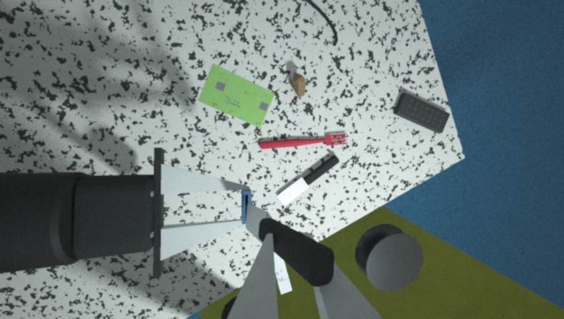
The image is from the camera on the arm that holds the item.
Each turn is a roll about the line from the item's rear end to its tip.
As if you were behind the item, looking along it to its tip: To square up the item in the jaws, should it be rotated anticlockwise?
yes
